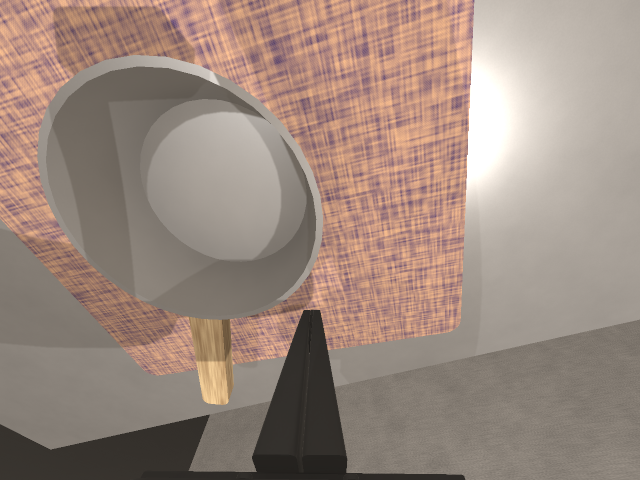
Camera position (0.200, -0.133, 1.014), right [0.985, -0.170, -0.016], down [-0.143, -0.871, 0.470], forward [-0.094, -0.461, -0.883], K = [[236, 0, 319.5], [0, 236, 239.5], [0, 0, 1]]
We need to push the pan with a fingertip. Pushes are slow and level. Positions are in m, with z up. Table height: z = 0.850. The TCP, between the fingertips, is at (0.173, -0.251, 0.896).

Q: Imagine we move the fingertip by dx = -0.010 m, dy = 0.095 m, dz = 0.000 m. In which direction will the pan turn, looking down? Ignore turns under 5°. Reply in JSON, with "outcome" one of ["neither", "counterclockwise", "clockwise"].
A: {"outcome": "counterclockwise"}

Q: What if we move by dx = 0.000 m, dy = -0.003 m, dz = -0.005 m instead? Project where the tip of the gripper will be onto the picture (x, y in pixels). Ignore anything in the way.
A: (313, 312)

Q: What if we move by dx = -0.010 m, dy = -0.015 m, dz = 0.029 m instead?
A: (298, 371)

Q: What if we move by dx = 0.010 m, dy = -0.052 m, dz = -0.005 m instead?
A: (337, 355)

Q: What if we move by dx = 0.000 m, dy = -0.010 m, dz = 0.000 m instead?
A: (314, 325)

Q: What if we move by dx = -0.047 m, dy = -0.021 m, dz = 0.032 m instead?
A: (241, 386)
